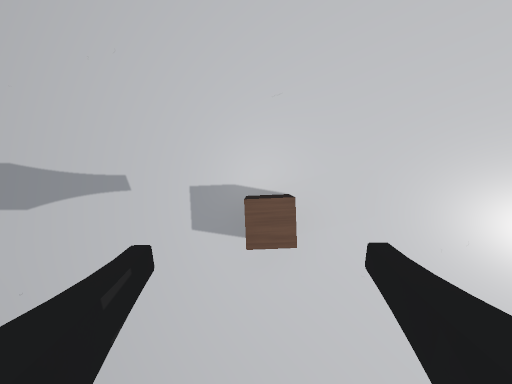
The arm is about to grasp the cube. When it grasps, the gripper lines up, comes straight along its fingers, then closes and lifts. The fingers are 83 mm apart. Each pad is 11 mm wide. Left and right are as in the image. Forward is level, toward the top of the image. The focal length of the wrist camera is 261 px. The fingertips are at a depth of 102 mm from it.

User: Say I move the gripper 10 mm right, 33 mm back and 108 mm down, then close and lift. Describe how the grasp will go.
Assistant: The fingers miss it, and close on air.

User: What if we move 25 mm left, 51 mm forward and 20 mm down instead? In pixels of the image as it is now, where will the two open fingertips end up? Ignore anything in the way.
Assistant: [112, 133] and [294, 130]

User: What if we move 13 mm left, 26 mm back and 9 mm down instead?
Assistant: [133, 308] and [326, 306]

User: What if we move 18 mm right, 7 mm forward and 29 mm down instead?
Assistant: [212, 225] and [378, 223]

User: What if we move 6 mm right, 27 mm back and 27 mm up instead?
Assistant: [139, 373] and [422, 371]

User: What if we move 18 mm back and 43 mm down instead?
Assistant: [184, 264] and [333, 263]

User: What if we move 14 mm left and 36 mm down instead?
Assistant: [154, 235] and [311, 234]

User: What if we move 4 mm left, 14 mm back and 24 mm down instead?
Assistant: [165, 270] and [337, 268]

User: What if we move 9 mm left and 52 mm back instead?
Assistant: [132, 382] and [340, 381]
